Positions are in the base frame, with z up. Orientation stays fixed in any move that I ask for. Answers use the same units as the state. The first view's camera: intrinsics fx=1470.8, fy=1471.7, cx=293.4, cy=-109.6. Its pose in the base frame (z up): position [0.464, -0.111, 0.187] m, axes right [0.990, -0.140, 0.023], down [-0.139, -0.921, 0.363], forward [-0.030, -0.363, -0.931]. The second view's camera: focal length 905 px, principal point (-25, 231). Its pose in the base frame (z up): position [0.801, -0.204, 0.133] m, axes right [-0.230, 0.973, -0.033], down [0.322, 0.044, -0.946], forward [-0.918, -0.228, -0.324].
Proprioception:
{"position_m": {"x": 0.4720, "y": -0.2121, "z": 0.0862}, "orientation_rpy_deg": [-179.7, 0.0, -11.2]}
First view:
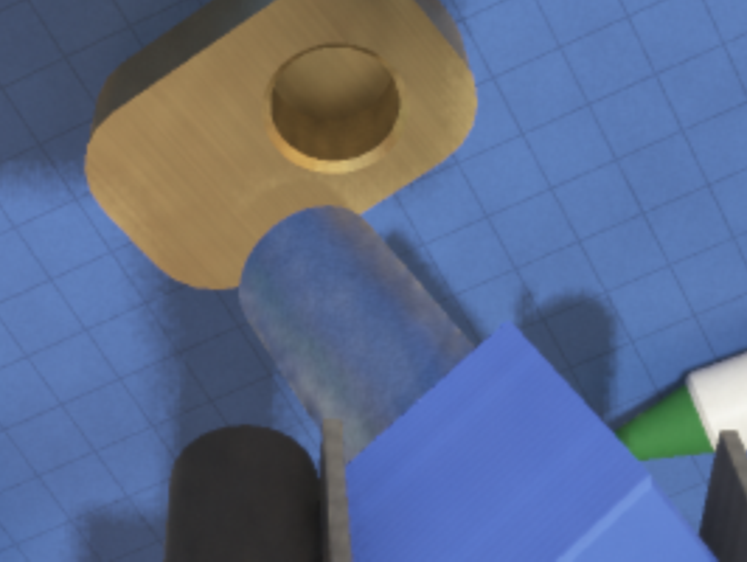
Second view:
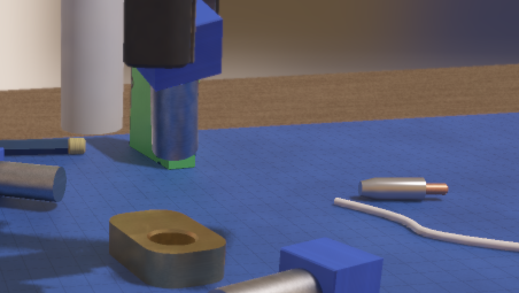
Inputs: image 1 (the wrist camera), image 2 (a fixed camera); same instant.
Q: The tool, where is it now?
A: {"x": 0.4720, "y": -0.2121, "z": 0.0862}
